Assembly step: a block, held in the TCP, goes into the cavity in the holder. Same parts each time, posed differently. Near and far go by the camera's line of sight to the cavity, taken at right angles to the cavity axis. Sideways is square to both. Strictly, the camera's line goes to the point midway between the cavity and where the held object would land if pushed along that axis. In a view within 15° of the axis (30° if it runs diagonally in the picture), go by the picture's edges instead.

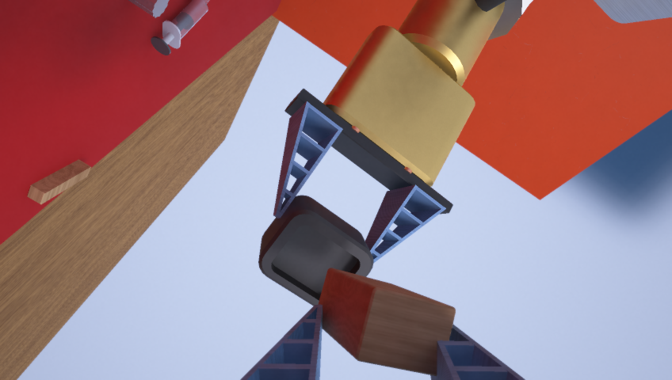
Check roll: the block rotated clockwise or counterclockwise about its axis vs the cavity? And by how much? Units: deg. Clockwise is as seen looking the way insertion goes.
Counterclockwise, 17 degrees
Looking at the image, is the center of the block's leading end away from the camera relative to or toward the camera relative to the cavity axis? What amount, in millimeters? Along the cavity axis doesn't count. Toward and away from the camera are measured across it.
Away, 4.0 mm
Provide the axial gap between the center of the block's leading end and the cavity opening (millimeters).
31.4 mm

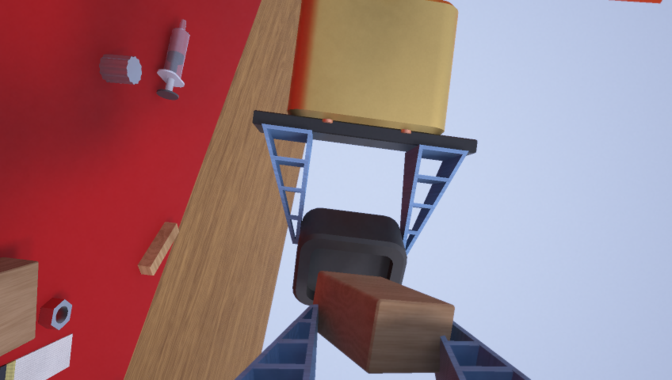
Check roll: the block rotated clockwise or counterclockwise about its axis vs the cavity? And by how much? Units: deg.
Clockwise, 8 degrees
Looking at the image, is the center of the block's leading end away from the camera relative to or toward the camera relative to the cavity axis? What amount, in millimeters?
Toward, 3.4 mm
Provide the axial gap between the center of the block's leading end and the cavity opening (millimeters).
18.7 mm

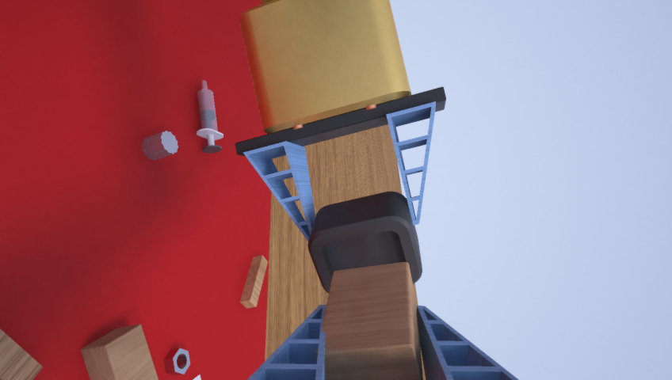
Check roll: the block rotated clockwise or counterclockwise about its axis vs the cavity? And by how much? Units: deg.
Clockwise, 3 degrees
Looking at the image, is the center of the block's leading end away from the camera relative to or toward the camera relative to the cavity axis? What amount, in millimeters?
Toward, 5.5 mm
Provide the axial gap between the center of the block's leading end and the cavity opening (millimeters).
24.3 mm

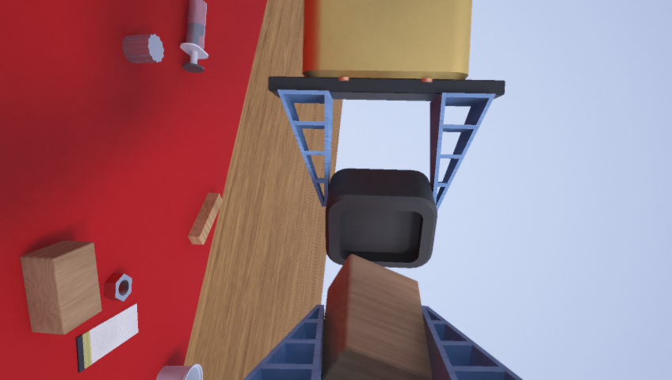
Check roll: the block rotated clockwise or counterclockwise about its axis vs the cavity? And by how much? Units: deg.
Clockwise, 25 degrees
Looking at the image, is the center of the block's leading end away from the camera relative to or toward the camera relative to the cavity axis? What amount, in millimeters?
Away, 4.2 mm
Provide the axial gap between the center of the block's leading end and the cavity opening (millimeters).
24.8 mm

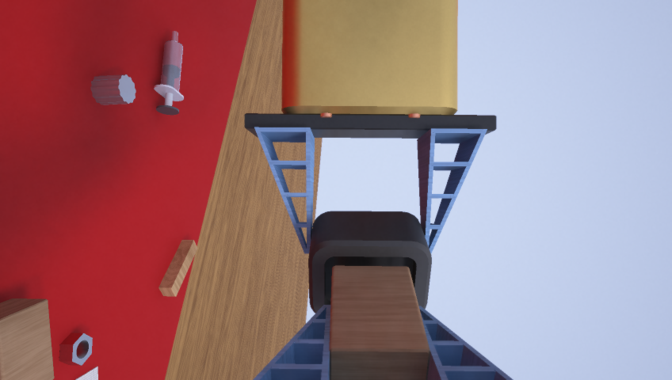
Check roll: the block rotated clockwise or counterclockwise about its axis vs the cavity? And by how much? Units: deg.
0 degrees
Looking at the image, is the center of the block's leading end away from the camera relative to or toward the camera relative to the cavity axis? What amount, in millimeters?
0.0 mm
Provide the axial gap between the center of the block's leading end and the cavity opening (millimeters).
1.1 mm

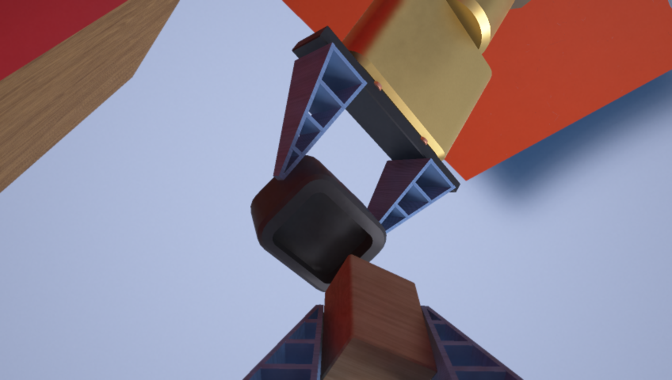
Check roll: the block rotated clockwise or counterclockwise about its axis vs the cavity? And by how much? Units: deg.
Counterclockwise, 20 degrees
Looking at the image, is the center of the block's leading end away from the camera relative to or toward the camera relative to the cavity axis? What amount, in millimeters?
Away, 20.9 mm
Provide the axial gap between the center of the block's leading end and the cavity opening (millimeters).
11.6 mm

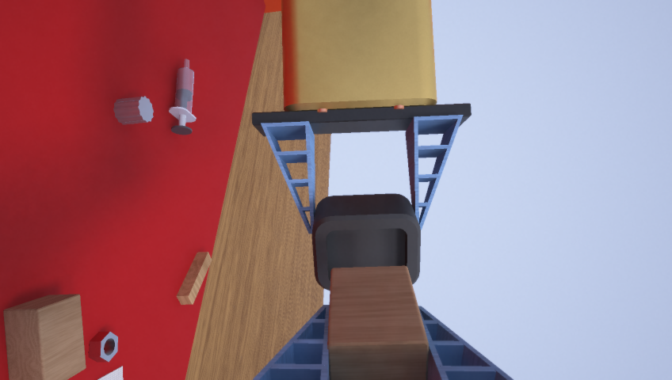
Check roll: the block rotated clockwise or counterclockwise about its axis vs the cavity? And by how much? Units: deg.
0 degrees
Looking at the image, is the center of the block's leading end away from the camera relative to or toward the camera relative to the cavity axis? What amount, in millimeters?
Away, 1.1 mm
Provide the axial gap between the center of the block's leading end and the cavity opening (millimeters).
22.9 mm

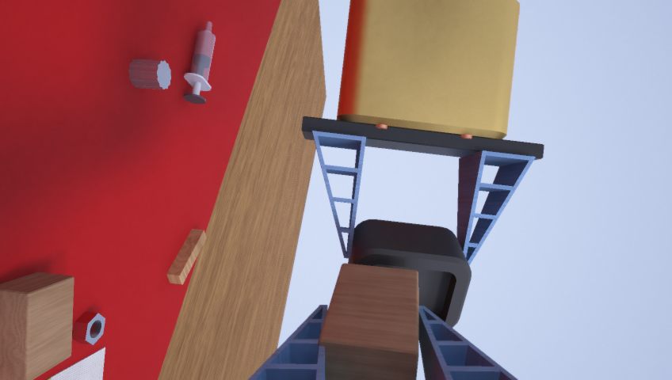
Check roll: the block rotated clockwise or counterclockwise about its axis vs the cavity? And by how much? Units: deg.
Counterclockwise, 6 degrees
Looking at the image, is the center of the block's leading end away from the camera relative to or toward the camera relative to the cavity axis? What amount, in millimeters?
Toward, 8.1 mm
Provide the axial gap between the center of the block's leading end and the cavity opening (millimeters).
4.0 mm
